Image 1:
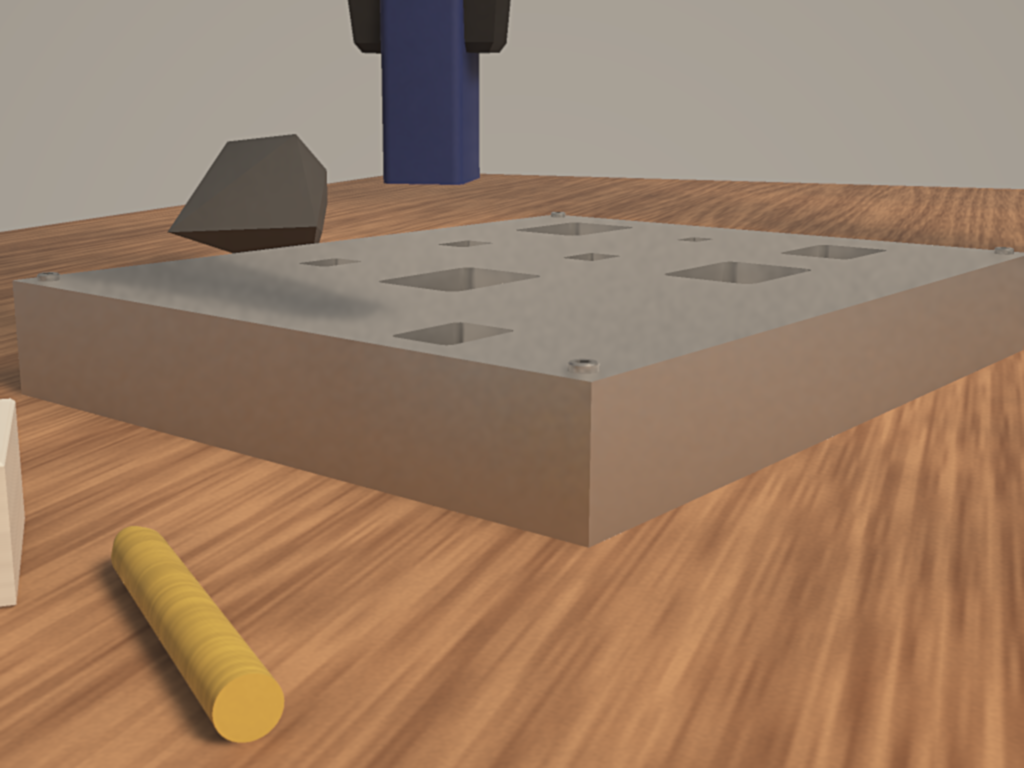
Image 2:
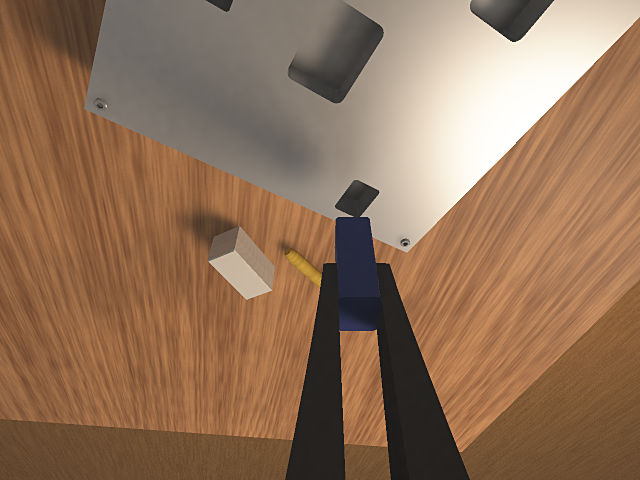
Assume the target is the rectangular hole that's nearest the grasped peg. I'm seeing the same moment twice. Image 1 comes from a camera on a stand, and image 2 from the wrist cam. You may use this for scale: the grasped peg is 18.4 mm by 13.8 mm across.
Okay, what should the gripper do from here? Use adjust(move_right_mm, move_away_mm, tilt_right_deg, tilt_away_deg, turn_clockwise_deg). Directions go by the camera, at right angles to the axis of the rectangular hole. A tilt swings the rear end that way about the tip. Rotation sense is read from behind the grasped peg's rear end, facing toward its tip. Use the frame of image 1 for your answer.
adjust(3.4, -2.9, 0, 0, 30)
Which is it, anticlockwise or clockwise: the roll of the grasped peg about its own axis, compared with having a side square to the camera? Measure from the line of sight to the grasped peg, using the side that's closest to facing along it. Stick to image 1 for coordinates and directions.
clockwise
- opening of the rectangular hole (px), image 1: (453, 333)
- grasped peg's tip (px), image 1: (432, 180)
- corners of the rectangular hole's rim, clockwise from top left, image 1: (387, 336), (458, 321), (517, 330), (447, 346)
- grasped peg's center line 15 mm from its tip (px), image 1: (432, 92)
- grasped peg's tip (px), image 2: (351, 234)
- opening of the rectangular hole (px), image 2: (356, 199)
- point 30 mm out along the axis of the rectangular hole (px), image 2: (361, 243)
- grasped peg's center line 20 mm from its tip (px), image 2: (354, 269)
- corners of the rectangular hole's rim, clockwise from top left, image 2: (355, 178), (381, 191), (358, 218), (333, 207)
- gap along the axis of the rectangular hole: 26.4 mm
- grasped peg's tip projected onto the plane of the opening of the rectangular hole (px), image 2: (348, 195)
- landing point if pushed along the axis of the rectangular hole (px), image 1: (434, 330)
